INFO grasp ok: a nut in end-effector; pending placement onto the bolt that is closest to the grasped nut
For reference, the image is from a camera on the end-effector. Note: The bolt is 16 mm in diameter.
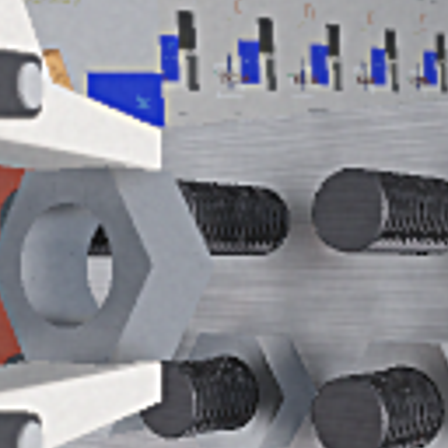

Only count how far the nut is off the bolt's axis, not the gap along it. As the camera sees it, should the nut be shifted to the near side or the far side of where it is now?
the far side

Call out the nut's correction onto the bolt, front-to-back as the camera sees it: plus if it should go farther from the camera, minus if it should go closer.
+1.6 mm

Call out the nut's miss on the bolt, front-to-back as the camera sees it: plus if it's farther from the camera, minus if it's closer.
-1.6 mm

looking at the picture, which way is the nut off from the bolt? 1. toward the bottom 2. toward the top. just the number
1

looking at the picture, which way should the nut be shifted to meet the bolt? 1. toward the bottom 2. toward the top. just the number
2
